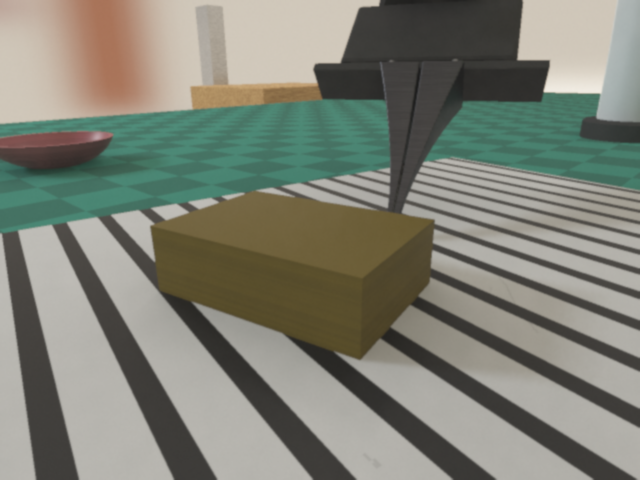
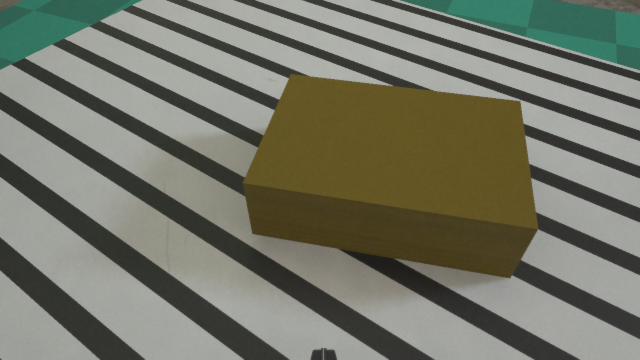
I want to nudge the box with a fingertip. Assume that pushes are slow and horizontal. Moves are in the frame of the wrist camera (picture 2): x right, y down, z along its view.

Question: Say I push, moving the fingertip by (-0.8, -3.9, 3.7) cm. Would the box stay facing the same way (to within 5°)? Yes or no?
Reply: No

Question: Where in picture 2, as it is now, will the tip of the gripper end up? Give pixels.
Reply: (299, 196)

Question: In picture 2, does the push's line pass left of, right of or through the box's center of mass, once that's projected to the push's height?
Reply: Left of it
